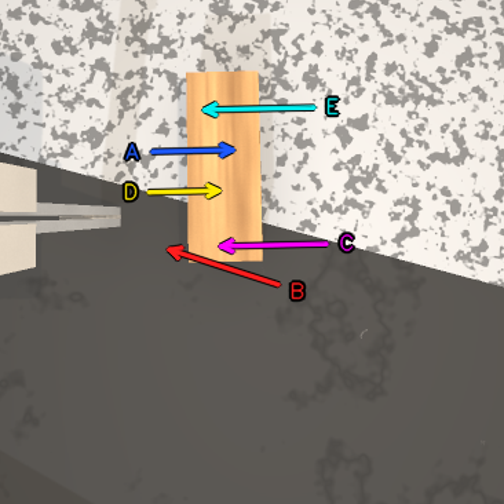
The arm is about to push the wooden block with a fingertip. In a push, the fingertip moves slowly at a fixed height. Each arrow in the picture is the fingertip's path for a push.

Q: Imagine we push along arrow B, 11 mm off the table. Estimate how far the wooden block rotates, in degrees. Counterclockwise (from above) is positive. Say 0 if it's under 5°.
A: -15
